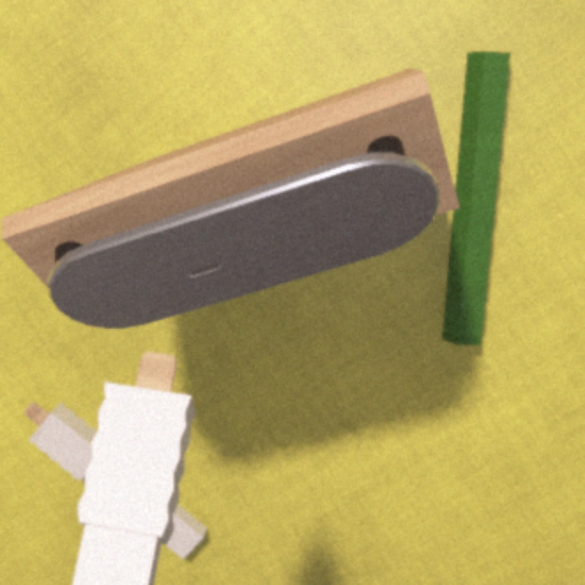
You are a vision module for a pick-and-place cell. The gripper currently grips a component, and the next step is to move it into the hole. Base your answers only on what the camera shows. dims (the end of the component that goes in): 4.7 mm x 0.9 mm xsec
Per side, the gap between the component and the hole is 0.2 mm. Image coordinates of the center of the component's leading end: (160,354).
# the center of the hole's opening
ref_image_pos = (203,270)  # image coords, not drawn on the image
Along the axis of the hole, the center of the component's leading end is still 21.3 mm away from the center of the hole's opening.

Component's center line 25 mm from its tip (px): (121,548)
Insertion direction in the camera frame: [-0.08, -0.84, 0.53]
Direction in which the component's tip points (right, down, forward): [0.19, -0.93, 0.30]
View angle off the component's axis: 73 degrees
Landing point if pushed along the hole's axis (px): (149,225)
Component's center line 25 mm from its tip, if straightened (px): (176,539)

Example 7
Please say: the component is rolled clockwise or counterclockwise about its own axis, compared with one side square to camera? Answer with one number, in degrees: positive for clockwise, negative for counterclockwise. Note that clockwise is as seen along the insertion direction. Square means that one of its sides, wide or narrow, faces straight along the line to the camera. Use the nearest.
-10

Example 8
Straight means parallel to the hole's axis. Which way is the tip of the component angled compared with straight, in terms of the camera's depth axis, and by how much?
Toward the camera, 13°

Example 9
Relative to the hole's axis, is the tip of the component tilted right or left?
Right

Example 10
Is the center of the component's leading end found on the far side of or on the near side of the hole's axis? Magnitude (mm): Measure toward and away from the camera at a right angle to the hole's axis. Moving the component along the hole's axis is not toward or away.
Near side, 12.2 mm

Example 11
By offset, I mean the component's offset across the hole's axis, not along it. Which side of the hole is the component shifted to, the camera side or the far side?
The camera side, 12.2 mm.

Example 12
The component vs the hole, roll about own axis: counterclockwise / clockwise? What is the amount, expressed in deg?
Clockwise, 18 degrees

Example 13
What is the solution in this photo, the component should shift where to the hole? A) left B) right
B

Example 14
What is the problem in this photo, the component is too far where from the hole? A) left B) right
A
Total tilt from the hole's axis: 21 degrees
